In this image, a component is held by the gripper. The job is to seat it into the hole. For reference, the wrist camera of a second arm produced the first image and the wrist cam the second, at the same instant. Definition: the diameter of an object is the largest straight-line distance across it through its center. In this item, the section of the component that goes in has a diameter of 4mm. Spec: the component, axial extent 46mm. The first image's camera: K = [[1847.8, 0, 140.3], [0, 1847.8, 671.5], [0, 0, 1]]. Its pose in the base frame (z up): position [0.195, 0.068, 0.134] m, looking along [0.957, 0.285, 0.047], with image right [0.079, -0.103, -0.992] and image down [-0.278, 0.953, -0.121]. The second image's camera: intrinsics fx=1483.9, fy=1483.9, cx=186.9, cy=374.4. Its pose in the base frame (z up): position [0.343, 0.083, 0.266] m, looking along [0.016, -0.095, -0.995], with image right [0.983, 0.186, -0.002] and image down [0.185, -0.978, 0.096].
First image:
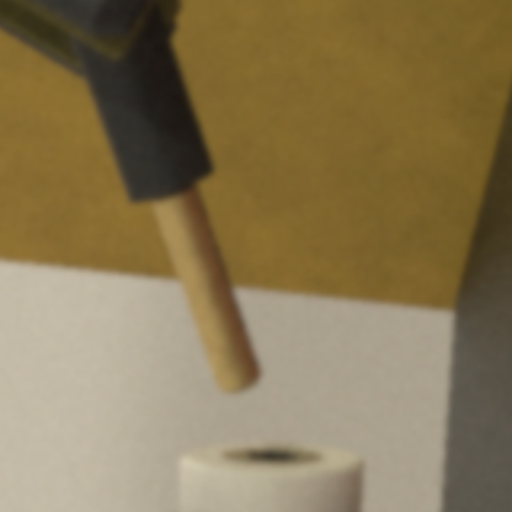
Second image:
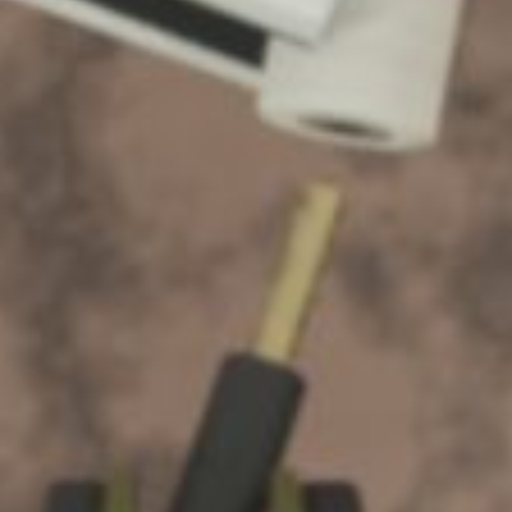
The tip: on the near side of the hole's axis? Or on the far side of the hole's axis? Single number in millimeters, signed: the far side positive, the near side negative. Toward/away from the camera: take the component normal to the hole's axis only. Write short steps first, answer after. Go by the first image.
The first image: tip at (242, 387), hole at (272, 456)
The second image: tip at (326, 190), hole at (344, 128)
Let g be the gap along the axis, d the offset away from the first image's camera, and s the offset to the right in the first image
s ≈ -2.8 mm
In the first image it looks 5.9 mm out along the axis: 0.99 g + 0.17 d = 5.9
In the second image it looks -0.5 mm across the axis (right is positive): 1.0 d - 0.07 s = -0.5
Solving: g = 6.1 mm, d = -0.7 mm
So: -0.7
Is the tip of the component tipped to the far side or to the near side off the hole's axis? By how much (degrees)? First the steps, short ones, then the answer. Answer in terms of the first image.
If it were straight, the component would be seen about 83° from end-on
It's seen about 75° from end-on
Its back end leans 83 - 75 = 8° to the near side, so its tip points to the far side
So: 8° to the far side
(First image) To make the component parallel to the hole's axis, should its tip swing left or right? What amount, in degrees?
20° left
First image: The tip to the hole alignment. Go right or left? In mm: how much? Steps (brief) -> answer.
Tip at (242, 387), hole at (272, 456)
Gap along the axis ≈ 6.1 mm
Pushed straight in, it lands at (240, 457)
Its miss has a component of 32.3 px left
Scale that way ≈ 11.54 px/mm
Offset = 32.3 / 11.54 = 2.8 mm
So: 2.8 mm right
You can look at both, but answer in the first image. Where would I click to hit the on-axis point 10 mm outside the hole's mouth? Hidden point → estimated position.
(276, 340)
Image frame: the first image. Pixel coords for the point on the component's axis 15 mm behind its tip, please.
(184, 220)
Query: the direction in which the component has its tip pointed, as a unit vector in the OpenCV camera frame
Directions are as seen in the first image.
[0.34, 0.86, 0.38]
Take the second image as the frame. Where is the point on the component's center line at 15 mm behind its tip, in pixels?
(275, 342)
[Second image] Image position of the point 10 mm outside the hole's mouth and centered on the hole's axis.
(323, 239)
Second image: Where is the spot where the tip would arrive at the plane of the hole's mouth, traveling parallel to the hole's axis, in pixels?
(339, 121)
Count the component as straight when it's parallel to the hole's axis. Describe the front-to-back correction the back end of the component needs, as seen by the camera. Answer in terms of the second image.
Leaning away from the camera
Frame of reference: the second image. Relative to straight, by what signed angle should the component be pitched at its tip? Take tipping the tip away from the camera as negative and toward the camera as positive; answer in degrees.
+21°
